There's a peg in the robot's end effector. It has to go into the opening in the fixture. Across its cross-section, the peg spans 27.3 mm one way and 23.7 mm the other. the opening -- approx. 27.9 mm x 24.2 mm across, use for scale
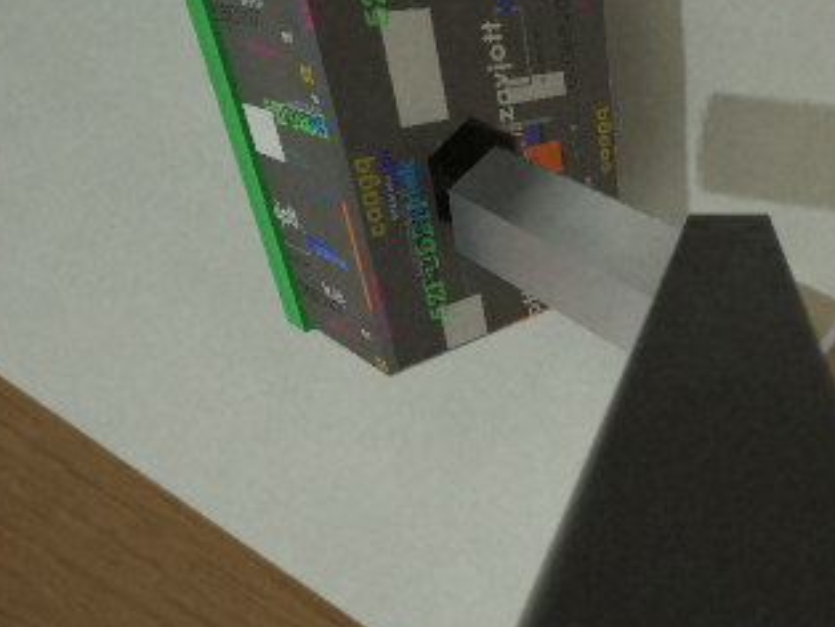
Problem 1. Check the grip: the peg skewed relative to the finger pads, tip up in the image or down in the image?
up

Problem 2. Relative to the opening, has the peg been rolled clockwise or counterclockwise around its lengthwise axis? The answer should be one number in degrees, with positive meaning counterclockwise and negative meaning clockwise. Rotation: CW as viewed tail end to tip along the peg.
0.0

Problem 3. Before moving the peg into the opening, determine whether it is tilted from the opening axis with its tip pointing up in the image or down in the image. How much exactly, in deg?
up, 6.1°

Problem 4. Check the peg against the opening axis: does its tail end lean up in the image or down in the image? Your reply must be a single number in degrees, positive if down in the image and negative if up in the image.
6.1

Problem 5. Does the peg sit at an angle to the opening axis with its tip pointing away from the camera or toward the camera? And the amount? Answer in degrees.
toward, 2.8°

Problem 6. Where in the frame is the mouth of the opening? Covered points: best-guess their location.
(482, 178)

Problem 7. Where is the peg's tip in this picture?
(497, 205)

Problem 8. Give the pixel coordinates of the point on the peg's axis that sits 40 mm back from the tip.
(620, 269)

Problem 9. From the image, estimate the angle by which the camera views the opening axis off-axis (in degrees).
34.3°

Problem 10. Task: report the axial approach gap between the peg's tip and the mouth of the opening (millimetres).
9.5 mm

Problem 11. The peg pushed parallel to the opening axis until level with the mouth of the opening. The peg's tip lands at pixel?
(472, 196)

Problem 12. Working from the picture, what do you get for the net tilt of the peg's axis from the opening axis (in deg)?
6.7°
